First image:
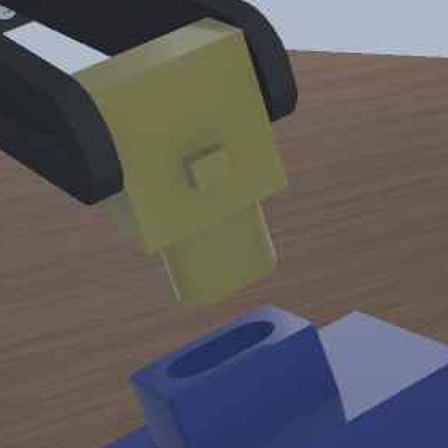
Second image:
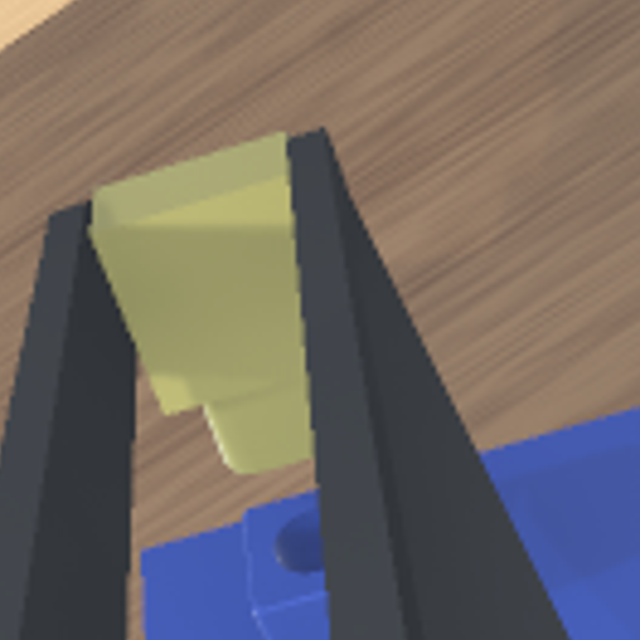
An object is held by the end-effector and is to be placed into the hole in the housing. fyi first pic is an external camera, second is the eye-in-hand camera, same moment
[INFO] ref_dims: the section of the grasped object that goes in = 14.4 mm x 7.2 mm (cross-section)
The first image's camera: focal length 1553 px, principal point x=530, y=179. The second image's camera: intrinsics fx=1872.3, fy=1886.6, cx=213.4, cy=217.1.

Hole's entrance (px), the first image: x=220, y=349
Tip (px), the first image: x=228, y=281
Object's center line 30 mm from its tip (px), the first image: x=161, y=79
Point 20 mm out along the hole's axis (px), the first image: x=170, y=219
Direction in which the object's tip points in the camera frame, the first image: [0.20, 0.88, 0.43]
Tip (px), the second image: x=289, y=445
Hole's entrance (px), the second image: x=345, y=531
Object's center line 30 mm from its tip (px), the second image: x=201, y=212
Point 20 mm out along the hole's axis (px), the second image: x=292, y=401
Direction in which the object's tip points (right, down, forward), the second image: [0.31, 0.84, 0.45]
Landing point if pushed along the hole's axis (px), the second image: x=315, y=508
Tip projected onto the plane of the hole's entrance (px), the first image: x=253, y=346
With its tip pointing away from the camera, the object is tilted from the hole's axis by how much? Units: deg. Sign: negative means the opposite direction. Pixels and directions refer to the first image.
8
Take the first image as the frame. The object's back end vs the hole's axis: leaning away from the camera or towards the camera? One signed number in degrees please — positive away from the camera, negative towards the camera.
-8
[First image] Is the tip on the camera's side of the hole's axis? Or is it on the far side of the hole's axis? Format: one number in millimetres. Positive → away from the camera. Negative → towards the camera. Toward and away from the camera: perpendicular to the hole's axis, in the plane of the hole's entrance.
-4
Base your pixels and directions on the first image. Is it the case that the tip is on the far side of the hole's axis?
No
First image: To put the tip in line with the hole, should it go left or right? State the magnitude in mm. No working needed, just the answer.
Left, 4 mm
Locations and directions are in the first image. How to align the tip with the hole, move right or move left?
Left
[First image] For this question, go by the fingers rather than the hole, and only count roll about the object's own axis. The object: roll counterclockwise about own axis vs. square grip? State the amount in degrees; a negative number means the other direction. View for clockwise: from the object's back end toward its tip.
0
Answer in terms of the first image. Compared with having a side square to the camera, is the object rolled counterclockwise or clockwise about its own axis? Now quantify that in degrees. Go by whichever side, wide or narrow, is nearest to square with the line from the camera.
Counterclockwise, 19 deg
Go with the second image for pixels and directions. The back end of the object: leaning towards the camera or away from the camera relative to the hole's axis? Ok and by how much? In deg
Away, 8 deg
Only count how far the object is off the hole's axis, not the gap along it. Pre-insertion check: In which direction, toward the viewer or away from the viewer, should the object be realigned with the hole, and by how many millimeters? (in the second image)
Toward the viewer, 5 mm
